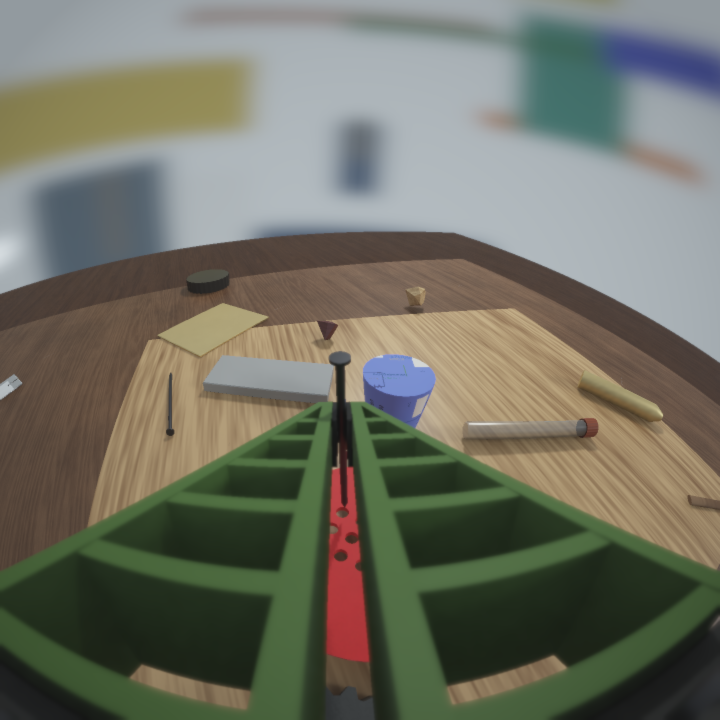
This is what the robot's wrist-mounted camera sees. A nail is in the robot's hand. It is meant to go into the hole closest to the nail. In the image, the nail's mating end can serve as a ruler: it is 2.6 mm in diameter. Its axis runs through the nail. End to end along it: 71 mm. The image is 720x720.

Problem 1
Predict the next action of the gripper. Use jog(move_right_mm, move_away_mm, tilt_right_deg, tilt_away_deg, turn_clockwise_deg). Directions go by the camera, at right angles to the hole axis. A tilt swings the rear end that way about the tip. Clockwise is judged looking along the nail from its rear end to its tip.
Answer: jog(-0.8, 0.5, 3, 1, 0)
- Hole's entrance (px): [342, 512]
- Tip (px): [344, 507]
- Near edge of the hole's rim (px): [342, 517]
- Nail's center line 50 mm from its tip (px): [341, 418]
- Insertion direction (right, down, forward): [-0.06, 0.85, 0.52]
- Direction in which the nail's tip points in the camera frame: [0.00, 0.84, 0.54]
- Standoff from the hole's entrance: 4.9 mm
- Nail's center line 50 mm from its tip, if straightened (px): [351, 416]
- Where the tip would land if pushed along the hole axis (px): [344, 513]
